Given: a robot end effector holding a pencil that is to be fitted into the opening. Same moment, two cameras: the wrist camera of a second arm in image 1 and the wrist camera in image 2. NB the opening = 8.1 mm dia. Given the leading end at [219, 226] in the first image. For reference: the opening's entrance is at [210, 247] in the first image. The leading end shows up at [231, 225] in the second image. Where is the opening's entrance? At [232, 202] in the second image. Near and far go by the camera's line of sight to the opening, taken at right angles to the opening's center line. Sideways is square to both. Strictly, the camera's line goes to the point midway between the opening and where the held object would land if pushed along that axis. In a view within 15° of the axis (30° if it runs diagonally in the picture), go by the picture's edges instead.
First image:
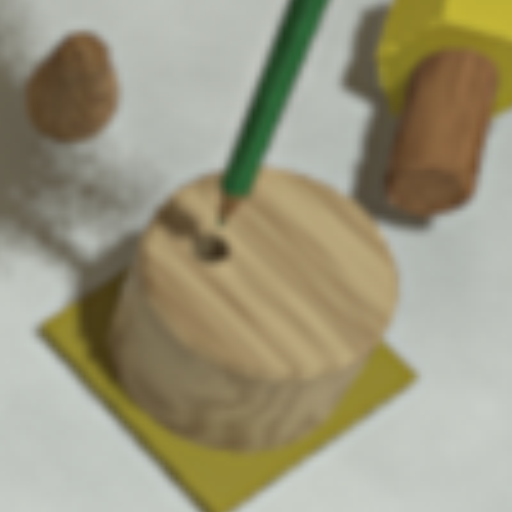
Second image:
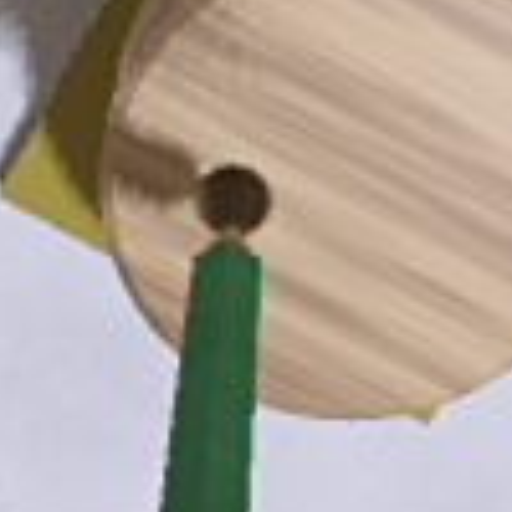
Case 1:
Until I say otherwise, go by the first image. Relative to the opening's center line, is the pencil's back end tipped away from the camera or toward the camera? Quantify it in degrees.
1° toward
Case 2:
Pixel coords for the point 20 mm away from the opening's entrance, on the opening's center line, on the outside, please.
[236, 187]
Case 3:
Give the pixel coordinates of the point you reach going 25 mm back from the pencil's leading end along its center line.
[251, 147]
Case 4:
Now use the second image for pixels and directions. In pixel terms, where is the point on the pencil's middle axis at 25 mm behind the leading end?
[222, 319]
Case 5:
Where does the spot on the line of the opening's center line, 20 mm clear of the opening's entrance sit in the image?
[230, 268]
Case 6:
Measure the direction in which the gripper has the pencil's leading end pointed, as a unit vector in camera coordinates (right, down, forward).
[0.09, -0.41, 0.91]
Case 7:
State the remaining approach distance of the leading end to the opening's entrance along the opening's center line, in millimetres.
7 mm
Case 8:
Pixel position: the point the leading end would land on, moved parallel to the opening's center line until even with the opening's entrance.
[232, 202]
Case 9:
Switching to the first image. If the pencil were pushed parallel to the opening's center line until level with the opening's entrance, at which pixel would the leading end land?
[210, 247]
